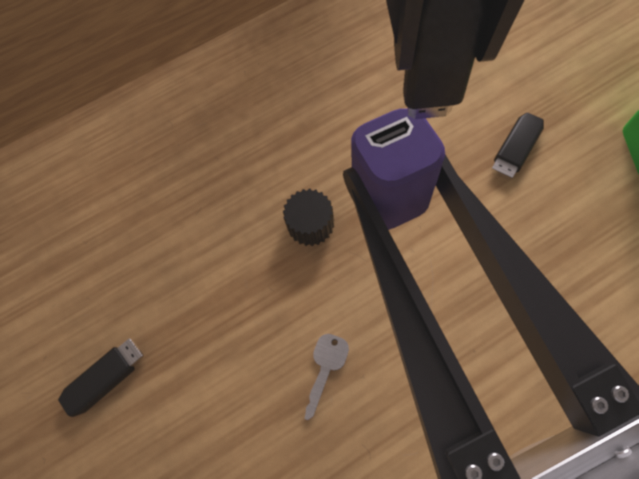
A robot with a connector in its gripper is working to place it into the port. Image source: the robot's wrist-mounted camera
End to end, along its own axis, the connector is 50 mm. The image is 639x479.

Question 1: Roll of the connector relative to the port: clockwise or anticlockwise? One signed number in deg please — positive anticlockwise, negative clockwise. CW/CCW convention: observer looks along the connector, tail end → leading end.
-23
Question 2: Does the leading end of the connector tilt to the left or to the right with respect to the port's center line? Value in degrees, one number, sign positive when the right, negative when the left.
+1
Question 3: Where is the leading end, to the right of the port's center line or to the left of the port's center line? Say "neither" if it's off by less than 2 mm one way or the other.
right
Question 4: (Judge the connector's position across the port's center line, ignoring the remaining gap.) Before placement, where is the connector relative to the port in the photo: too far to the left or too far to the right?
It's too far to the right.
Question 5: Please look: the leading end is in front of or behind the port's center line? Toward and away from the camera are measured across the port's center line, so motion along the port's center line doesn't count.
behind
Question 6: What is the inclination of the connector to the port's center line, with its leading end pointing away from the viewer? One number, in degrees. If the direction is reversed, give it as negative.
+2
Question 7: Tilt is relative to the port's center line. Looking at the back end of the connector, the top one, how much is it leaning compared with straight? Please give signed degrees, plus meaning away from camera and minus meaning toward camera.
-2°
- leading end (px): (429, 112)
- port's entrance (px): (391, 133)
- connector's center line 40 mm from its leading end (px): (447, 15)
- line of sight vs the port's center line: 35°
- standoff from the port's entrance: 11 mm
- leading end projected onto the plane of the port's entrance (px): (425, 131)
